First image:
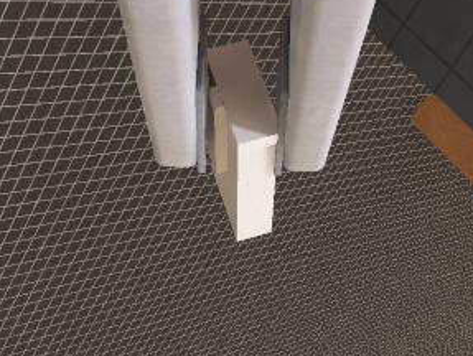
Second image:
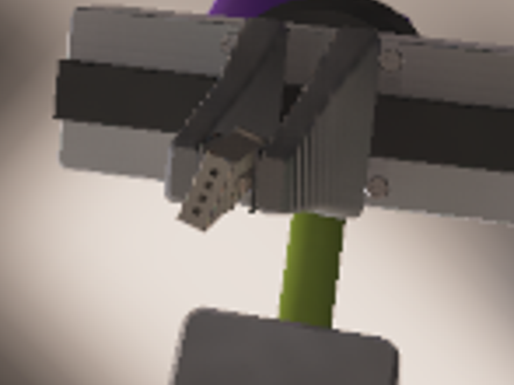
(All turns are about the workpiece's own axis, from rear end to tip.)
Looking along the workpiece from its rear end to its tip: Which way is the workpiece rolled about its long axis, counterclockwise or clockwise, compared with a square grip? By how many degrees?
Counterclockwise, 19 degrees
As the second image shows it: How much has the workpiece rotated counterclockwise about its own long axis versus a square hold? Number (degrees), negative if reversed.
-19
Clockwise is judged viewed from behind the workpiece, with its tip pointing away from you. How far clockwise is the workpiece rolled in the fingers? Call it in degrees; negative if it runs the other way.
-19
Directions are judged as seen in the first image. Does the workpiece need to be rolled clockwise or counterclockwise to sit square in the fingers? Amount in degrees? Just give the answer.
Clockwise, 19 degrees
